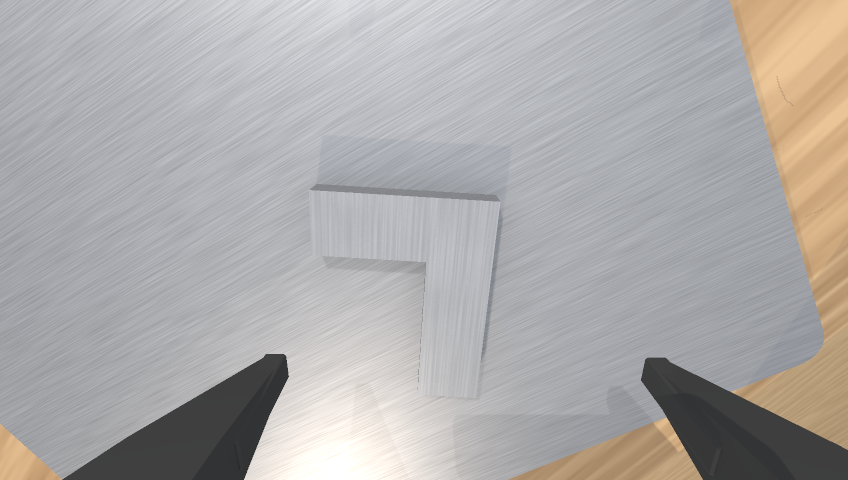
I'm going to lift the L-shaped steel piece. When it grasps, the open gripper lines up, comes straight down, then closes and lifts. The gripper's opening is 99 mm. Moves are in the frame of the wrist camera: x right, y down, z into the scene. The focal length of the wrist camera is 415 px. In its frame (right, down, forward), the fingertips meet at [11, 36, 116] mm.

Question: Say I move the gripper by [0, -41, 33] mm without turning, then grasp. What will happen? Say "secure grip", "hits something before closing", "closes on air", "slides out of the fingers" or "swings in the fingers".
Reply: hits something before closing

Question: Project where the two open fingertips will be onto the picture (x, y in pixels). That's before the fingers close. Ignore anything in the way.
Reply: [318, 224] and [594, 226]

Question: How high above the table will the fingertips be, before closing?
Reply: 7 mm

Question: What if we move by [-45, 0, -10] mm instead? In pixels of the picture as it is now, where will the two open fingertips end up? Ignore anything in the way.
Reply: [98, 377] and [485, 381]
